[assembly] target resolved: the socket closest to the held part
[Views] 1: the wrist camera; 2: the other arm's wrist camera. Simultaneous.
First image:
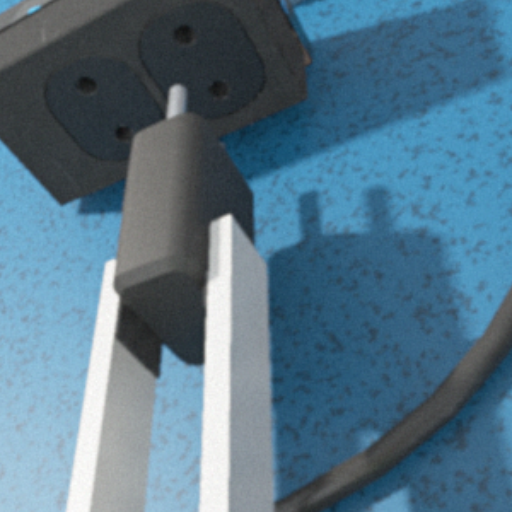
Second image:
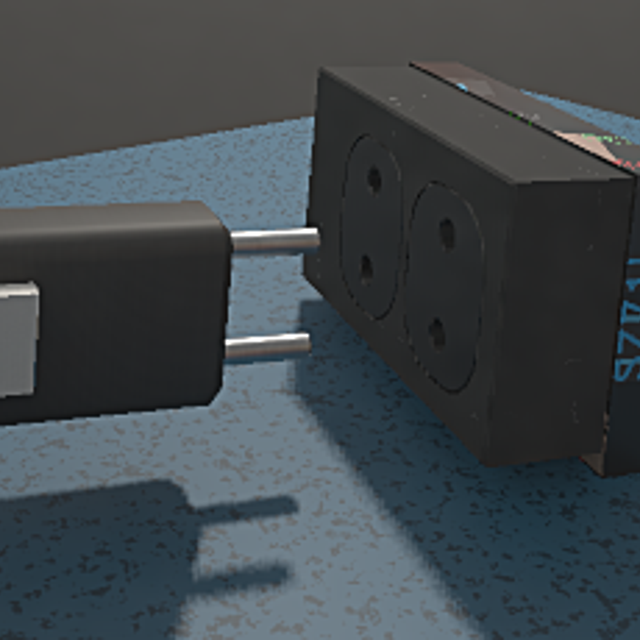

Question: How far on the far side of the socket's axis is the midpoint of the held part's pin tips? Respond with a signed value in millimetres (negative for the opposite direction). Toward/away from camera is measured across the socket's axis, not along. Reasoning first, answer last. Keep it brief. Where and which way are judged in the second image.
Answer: The second image: leading end at (312, 293), socket at (441, 285)
The first image: leading end at (198, 120), socket at (202, 63)
Let g be the gap along the axis, d the offset away from the second image's camera, and s the offset downward in the second image
s ≈ -0.1 mm
In the second image it looks 22.4 mm out along the axis: 0.89 g + 0.46 d = 22.4
In the first image it looks -0.2 mm across the axis (right is positive): -0.56 d + 0.83 s = -0.2
Solving: g = 25.1 mm, d = 0.2 mm
Answer: 0.2
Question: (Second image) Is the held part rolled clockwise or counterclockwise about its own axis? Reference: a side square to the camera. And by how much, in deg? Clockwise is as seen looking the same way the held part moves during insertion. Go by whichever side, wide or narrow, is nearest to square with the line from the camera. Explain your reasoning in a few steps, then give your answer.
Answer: Across its leading end, its midline runs from (307, 356) to (318, 229)
Square to the camera, that would run from (317, 363) to (308, 225)
So it's rolled about 23° clockwise
Answer: 23° clockwise
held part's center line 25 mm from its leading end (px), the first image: (194, 187)
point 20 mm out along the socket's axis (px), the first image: (200, 108)
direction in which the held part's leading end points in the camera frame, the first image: [0.06, -0.75, 0.66]
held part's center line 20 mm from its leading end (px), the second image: (202, 301)
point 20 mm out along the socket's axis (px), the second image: (340, 292)
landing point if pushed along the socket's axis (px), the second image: (441, 284)
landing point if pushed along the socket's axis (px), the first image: (201, 64)
